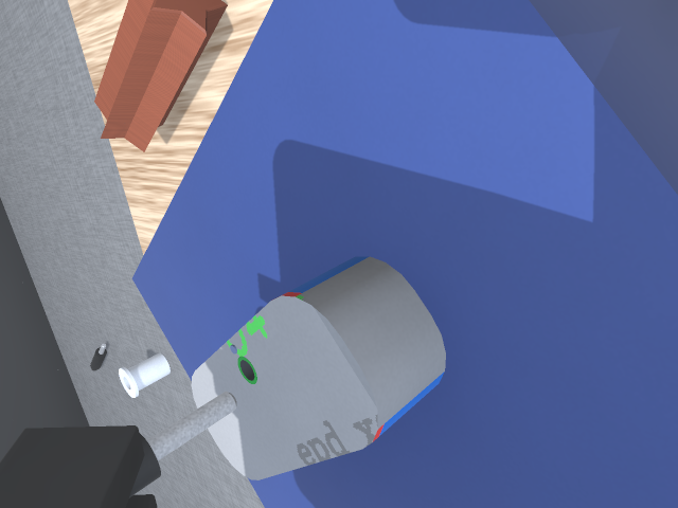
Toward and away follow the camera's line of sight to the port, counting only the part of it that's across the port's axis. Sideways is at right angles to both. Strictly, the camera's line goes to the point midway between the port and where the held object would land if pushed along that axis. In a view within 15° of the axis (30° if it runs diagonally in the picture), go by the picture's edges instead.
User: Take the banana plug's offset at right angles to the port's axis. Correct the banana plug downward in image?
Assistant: No

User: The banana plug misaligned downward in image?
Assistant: Yes

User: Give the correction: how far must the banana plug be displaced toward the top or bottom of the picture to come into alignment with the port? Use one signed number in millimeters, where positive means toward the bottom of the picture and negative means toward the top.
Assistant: -3 mm

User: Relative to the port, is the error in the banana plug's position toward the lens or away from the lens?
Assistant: Toward the lens

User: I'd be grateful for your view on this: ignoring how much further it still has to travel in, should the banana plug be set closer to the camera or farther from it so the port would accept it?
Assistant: farther

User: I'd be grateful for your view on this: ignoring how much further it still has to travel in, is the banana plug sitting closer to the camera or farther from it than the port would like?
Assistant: closer
